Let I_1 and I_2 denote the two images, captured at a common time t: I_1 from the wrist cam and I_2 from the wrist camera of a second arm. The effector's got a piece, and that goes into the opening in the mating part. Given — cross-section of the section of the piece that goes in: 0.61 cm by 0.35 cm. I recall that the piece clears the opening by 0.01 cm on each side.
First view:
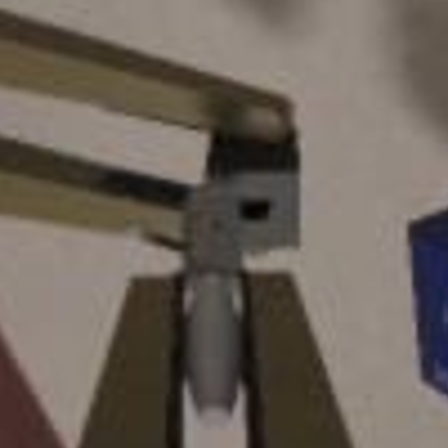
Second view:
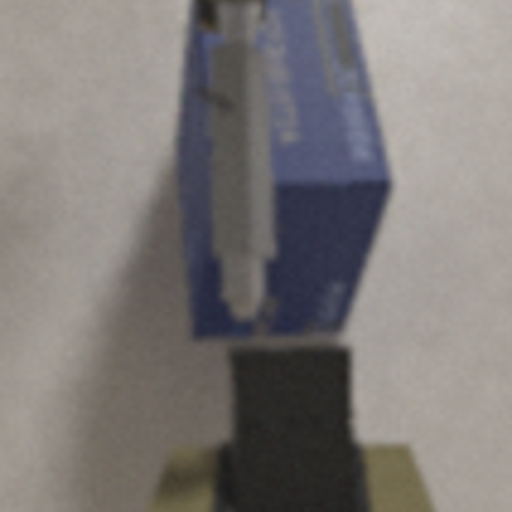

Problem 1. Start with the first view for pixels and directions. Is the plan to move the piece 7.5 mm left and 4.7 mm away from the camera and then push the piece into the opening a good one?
Not yet. That move goes the wrong way. Tilt the piece's back end 3.5° left, pivoting on its tip. Roll it 21.8° counterclockwise, as seen from its back end. Move the piece 7.5 mm right and 4.7 mm away from the camera. Then push it straight in.
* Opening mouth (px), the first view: [252, 211]
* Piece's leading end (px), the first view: [210, 191]
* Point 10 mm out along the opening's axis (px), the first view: [251, 236]
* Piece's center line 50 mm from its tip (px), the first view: [213, 350]
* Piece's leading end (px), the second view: [245, 318]
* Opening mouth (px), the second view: [286, 347]
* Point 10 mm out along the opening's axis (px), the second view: [284, 266]
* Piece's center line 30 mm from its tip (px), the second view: [240, 70]
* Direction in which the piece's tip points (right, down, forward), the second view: [0.03, 0.98, -0.19]
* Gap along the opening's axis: 3.8 mm
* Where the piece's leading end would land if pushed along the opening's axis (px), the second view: [246, 351]
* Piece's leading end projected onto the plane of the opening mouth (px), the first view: [211, 182]

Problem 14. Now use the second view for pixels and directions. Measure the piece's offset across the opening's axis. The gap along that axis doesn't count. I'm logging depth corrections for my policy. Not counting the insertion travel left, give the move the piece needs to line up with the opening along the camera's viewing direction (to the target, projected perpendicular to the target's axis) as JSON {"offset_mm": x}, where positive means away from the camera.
{"offset_mm": 7.3}
